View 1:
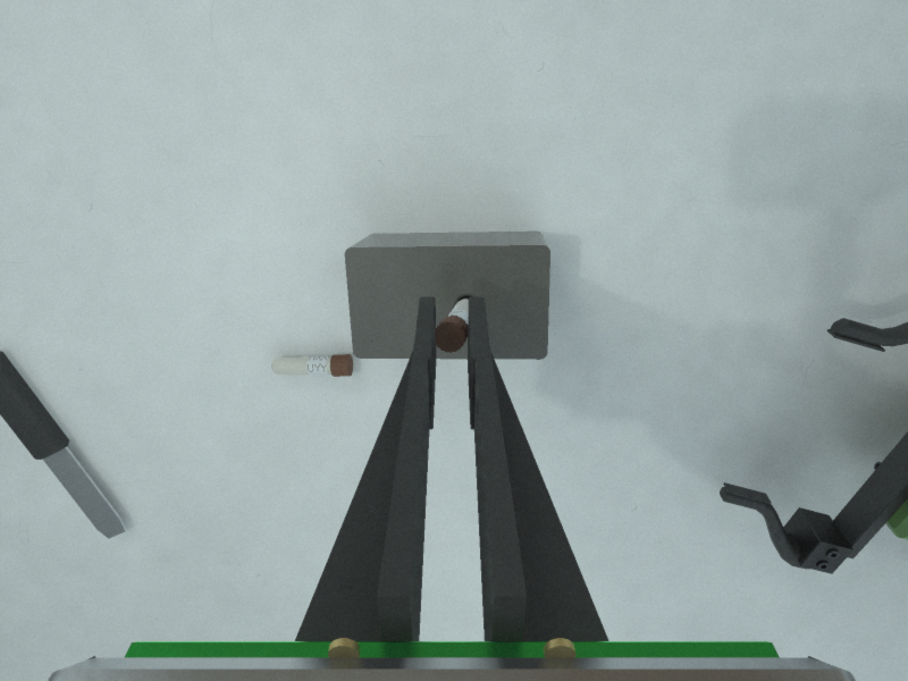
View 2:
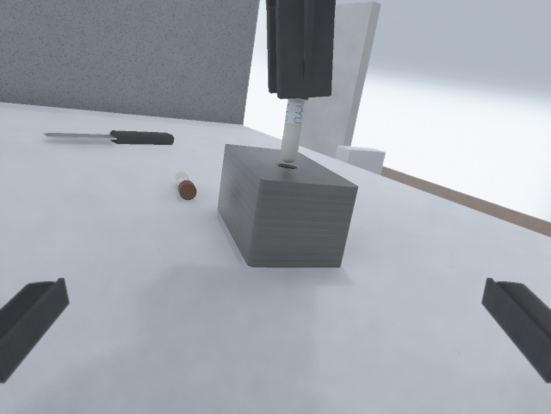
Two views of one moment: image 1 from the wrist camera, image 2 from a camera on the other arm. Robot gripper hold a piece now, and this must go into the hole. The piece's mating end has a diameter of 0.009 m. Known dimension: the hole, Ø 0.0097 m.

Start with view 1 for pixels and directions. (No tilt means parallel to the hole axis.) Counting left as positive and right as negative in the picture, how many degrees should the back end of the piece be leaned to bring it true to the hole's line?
-5°

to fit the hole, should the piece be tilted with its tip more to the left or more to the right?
left
